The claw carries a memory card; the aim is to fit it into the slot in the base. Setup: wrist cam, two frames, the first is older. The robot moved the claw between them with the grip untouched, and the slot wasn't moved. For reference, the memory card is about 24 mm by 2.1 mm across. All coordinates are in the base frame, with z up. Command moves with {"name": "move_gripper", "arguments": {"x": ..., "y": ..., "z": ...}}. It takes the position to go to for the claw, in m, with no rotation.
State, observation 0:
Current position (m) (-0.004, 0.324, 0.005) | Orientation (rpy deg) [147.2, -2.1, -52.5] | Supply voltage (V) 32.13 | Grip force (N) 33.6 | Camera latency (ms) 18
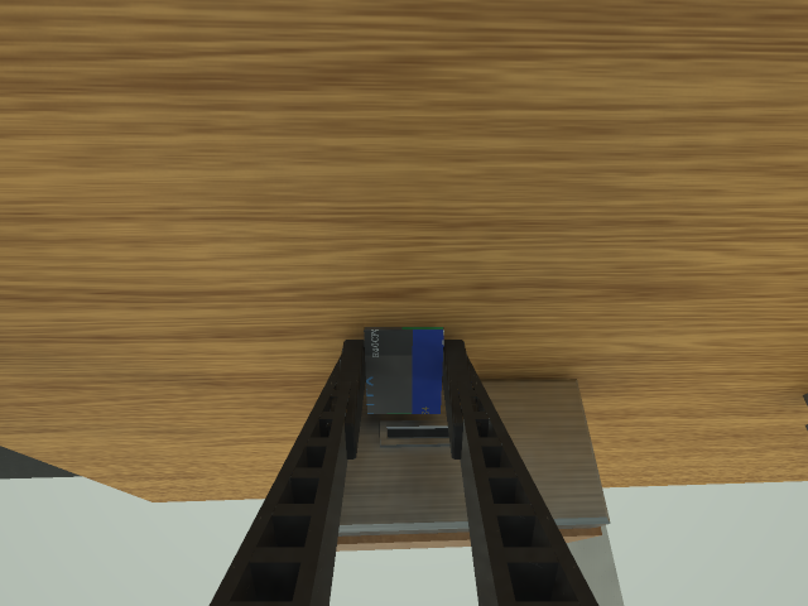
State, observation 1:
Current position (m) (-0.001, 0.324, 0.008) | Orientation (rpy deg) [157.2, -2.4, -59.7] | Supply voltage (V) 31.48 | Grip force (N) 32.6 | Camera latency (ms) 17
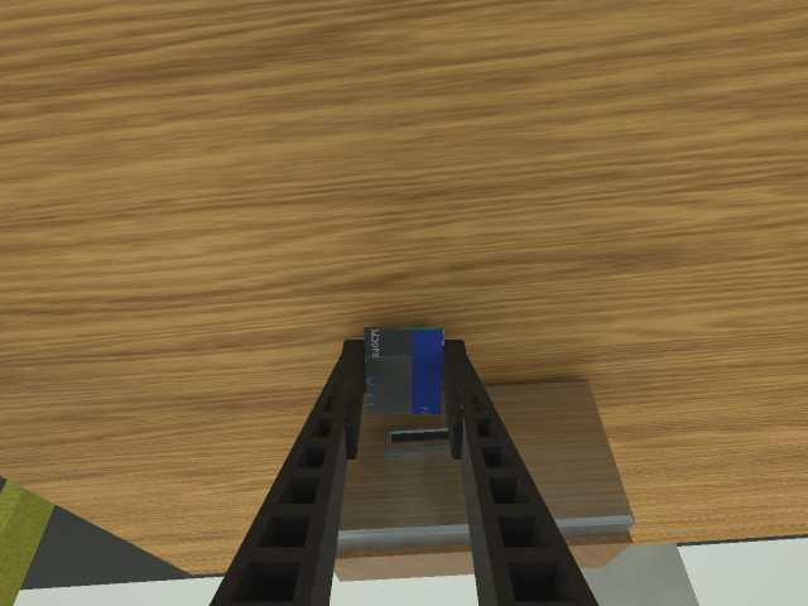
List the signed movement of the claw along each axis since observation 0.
(0.003, 0.000, 0.003)

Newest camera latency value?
17 ms

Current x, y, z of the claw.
(-0.001, 0.324, 0.008)
